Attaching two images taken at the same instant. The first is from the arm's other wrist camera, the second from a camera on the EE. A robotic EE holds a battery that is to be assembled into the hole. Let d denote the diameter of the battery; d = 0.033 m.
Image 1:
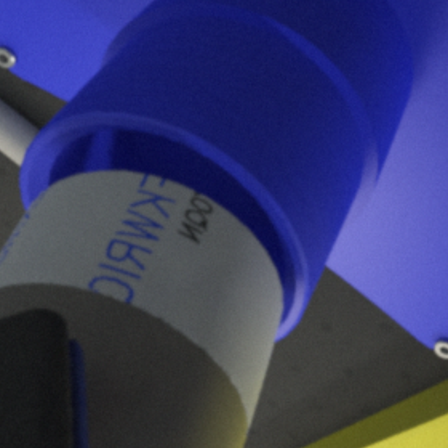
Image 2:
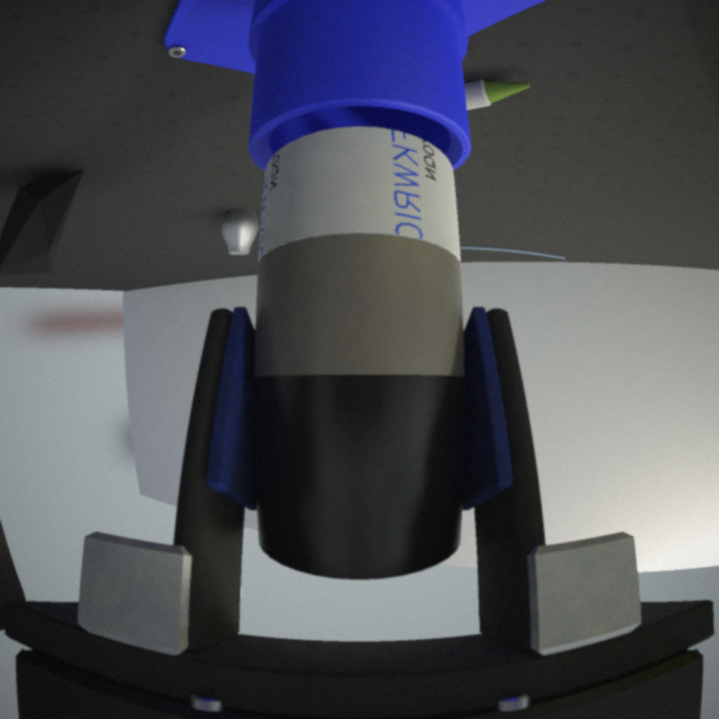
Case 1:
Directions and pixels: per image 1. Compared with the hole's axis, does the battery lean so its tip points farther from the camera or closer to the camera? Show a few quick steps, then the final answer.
Tip at [148, 278]
10 mm back along its center line: [120, 340]
If it were straight, that would be at [108, 338]
The difference has a component of 4.3 px closer to the camera
At about 4.11 px/mm, that's 4.3 / 4.11 = 1.0 mm
Its tail end leans asin(1.0 / 10) = 6° that way, so its tip points farther from the camera
=> Farther

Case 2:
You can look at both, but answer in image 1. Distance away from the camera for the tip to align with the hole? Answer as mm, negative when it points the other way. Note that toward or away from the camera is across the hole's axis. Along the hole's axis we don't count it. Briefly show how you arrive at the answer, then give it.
Image 1: tip at [148, 278], hole at [154, 246]
Image 2: tip at [359, 179], hole at [359, 155]
Let g be the gap along the axis, d the offset away from image 1's camera, and s the offset to the right in image 1
s ≈ 1.5 mm
In image 1 it looks 3.6 mm out along the axis: 0.8 g + 0.6 d - 0.01 s = 3.6
In image 2 it looks -0.2 mm across the axis (right is positive): 0.78 d + 0.62 s = -0.2
Solving: g = 5.6 mm, d = -1.4 mm
=> +1.4

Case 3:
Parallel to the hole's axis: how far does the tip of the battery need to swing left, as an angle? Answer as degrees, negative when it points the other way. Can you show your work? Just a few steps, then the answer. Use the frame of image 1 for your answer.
Tip at [148, 278]
10 mm back along its center line: [120, 340]
If it were straight, that would be at [108, 338]
The difference has a component of 10.6 px right
At about 8.87 px/mm, that's 10.6 / 8.87 = 1.2 mm
Its tail end leans asin(1.2 / 10) = 7° that way, so its tip points left
=> -7

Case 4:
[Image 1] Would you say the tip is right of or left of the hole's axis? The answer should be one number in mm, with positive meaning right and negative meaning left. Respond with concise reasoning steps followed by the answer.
Tip at [148, 278], hole at [154, 246]
Gap along the axis ≈ 5.6 mm
Pushed straight in, it lands at [168, 247]
Its miss has a component of 11.8 px right
Scale that way ≈ 8.03 px/mm
Offset = 11.8 / 8.03 = 1.5 mm
=> +1.5
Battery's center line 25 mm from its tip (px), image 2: [359, 317]
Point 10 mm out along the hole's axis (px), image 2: [360, 206]
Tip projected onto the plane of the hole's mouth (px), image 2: [358, 151]
